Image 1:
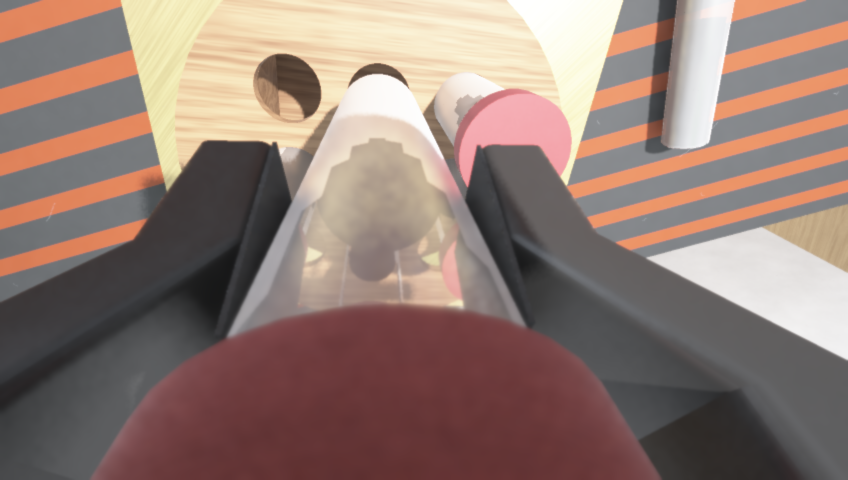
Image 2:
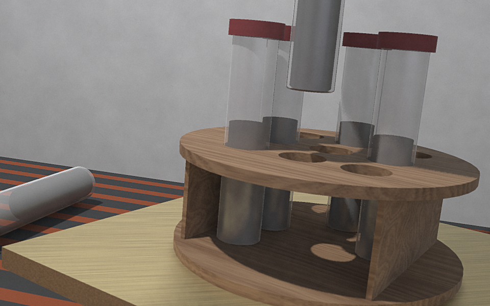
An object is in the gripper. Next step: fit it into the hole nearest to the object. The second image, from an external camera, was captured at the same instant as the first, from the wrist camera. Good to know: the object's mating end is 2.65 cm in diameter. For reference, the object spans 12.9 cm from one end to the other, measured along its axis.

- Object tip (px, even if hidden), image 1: (379, 116)
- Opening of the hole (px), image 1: (379, 97)
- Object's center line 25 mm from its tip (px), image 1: (379, 134)
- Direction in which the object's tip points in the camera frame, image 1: [-0.10, -0.49, 0.87]
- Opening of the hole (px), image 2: (302, 157)
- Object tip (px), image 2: (309, 90)
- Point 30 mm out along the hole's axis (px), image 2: (308, 103)
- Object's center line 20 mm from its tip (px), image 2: (313, 53)
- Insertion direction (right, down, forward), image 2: [-0.09, 0.98, 0.19]
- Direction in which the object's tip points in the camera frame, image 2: [-0.09, 0.98, 0.19]
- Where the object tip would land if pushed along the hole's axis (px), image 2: (302, 157)
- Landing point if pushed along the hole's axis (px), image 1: (378, 97)
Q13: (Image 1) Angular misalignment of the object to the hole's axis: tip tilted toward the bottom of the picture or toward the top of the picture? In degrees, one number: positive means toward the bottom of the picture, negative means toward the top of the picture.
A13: 0
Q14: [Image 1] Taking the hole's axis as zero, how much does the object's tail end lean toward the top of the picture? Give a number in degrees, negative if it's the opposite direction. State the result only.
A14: 0
